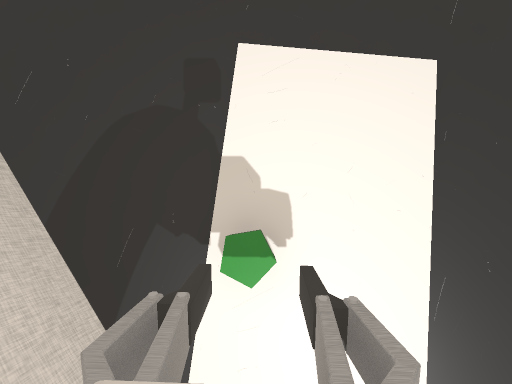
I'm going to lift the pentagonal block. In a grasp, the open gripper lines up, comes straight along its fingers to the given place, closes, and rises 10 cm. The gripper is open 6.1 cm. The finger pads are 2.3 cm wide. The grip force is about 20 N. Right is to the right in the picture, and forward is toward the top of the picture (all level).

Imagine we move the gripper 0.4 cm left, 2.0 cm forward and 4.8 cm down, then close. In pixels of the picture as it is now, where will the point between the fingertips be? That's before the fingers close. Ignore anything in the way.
(252, 245)

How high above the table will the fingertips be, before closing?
1.0 cm

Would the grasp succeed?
Yes

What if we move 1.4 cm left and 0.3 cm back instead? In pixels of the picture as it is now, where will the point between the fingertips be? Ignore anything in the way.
(235, 284)

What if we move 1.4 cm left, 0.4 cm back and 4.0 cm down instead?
(240, 274)

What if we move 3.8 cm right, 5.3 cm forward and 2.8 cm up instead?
(316, 199)

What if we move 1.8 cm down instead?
(256, 274)

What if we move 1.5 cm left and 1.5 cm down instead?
(236, 275)

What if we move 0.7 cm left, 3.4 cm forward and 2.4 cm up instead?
(242, 231)

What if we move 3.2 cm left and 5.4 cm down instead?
(223, 266)

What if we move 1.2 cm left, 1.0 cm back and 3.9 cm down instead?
(243, 281)
